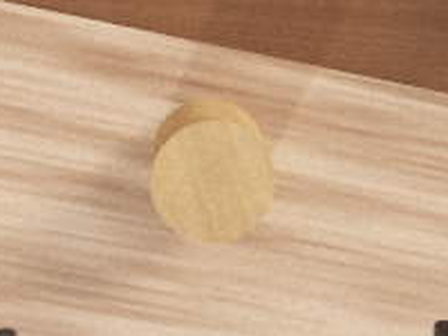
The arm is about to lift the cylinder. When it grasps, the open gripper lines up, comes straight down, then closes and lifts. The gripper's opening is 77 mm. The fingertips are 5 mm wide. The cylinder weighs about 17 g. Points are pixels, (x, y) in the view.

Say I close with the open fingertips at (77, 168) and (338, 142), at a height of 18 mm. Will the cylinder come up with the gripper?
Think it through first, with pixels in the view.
Way in: clear.
The fingers overlap it by 11 mm from their tips.
Width at the pads: 34 mm
Once gripped, the pads press on it about 10° from head-on.
Weight: about 17 g
Center of mass: (210, 167), 5 mm horizontally from the middle of where it's gripped
The pads can hold that.
Answer: Yes.
